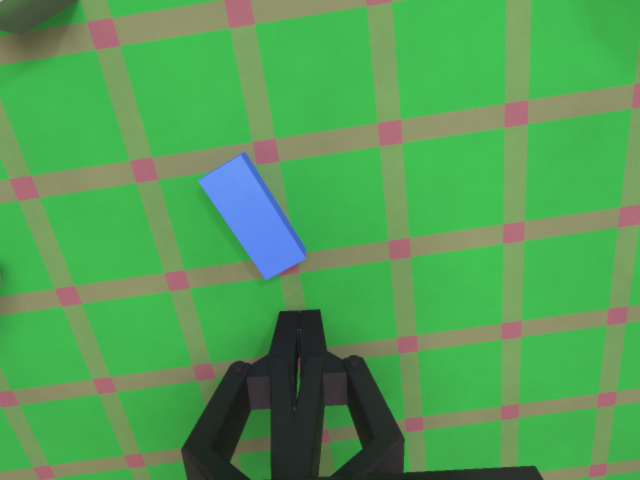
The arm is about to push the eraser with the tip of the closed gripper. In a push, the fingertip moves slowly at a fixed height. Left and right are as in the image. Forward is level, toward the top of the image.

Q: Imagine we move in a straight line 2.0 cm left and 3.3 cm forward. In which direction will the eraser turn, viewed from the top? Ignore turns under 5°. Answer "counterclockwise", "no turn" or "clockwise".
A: clockwise
